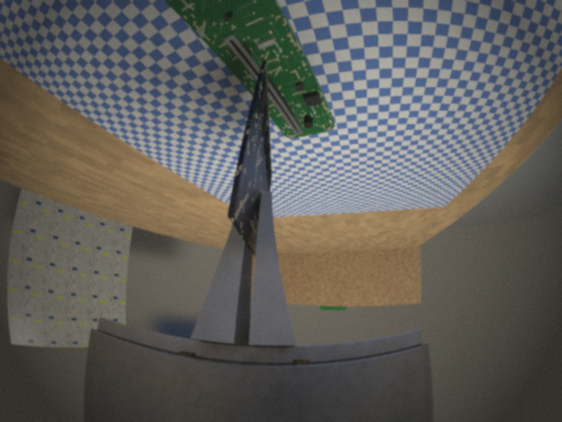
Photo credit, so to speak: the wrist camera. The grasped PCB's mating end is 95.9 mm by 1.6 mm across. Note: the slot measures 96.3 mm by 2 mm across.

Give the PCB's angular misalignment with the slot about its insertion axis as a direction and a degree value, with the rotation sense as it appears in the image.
clockwise 25 deg
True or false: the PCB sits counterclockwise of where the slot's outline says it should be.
False.
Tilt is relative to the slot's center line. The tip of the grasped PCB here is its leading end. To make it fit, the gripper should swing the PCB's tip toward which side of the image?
Left
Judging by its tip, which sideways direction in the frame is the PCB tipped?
Right
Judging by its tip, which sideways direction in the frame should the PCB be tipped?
Left
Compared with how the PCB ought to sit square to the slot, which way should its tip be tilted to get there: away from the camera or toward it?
Toward it
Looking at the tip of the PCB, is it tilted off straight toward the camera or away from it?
Away
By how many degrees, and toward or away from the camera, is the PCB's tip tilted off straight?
4 degrees, away from the camera.
